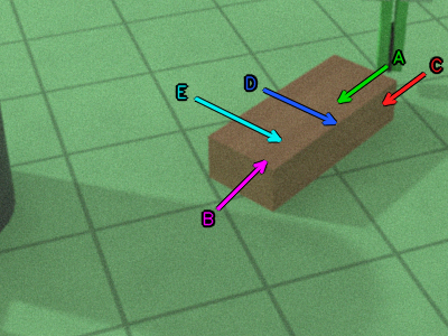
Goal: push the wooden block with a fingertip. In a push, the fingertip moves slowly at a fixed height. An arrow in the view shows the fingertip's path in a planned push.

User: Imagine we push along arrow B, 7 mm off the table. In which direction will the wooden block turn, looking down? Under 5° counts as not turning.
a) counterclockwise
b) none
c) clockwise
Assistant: b
